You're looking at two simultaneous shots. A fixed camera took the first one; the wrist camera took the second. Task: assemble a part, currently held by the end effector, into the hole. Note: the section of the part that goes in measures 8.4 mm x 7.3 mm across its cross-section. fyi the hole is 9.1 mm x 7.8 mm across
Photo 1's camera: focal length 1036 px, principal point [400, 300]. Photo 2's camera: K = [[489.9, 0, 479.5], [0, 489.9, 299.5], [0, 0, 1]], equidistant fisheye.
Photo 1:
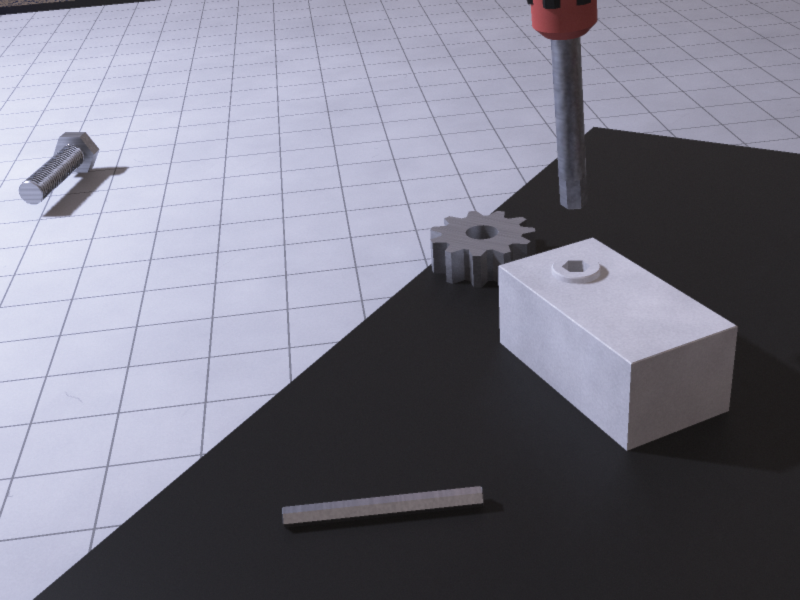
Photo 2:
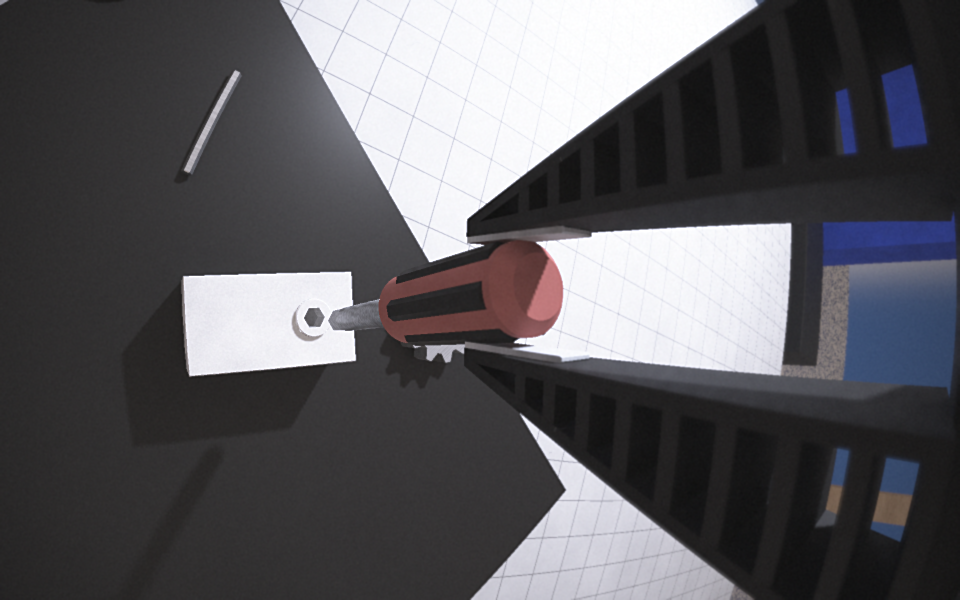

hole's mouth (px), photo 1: [576, 266]
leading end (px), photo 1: [574, 204]
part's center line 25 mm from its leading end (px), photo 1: [570, 129]
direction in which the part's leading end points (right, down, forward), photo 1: [0.13, 0.85, 0.51]
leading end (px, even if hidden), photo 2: [338, 320]
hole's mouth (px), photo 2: [314, 317]
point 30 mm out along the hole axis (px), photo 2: [339, 318]
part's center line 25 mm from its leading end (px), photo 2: [363, 316]
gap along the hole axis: 19.9 mm
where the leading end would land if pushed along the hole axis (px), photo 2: [321, 319]
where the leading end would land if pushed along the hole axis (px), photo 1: [573, 261]
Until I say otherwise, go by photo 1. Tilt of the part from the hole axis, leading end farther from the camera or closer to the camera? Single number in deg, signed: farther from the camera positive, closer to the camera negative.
3
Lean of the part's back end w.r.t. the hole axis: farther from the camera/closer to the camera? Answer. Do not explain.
closer
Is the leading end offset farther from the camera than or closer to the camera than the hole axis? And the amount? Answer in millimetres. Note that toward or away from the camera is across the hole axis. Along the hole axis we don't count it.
3.2 mm farther
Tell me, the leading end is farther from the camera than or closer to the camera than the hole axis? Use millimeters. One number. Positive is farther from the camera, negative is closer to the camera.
3.2
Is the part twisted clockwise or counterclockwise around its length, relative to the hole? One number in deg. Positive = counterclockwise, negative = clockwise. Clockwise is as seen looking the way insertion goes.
-3
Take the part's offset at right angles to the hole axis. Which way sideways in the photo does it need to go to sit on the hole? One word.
right
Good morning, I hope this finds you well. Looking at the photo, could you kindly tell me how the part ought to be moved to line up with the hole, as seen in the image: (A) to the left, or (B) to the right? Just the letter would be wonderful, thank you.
B
